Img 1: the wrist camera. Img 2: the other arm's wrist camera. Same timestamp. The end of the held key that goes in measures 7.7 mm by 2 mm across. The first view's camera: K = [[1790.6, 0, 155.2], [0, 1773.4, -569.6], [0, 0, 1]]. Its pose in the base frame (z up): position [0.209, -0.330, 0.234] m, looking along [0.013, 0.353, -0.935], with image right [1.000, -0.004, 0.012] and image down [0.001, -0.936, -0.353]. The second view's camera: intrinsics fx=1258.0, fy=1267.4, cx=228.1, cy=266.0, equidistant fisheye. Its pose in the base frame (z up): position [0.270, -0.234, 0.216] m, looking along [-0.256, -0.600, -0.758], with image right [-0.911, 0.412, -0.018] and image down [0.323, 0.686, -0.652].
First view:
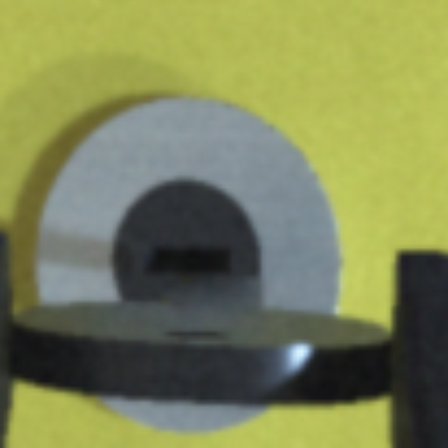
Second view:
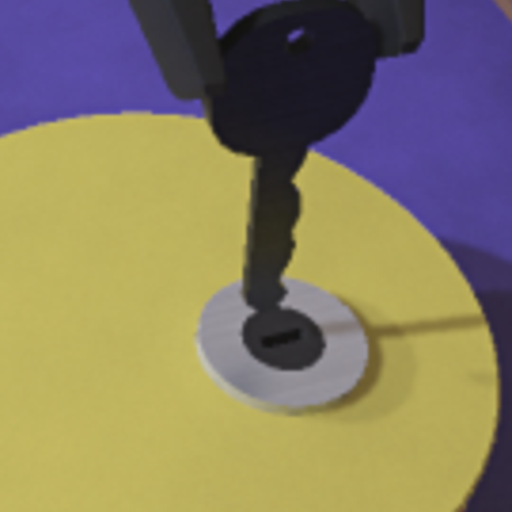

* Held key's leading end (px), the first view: (218, 286)
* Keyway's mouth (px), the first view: (186, 260)
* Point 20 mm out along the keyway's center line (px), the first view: (144, 281)
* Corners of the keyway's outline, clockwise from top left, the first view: (142, 246), (229, 247), (230, 274), (142, 273)
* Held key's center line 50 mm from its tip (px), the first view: (198, 357)
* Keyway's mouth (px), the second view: (283, 338)
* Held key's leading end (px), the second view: (265, 306)
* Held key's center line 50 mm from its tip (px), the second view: (293, 51)
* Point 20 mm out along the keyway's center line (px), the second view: (309, 248)
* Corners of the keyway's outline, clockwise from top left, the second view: (258, 338), (302, 327), (308, 337), (264, 348)
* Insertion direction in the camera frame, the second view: [-0.16, 0.70, 0.69]
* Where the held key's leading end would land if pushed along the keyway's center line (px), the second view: (257, 336)
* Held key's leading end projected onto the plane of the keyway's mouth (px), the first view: (230, 278)

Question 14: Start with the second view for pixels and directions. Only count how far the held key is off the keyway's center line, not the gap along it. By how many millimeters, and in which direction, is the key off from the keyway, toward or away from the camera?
1.3 mm toward the camera

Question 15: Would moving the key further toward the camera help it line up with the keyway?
No

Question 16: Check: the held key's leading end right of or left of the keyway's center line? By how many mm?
Left, 4.1 mm

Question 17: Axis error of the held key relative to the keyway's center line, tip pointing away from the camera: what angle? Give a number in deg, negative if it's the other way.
+5

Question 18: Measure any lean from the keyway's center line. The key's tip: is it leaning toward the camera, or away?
away

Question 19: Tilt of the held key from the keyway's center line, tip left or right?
Right

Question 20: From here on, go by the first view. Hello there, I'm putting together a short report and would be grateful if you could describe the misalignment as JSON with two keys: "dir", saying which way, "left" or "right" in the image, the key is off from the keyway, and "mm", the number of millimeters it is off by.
{"dir": "right", "mm": 4.0}
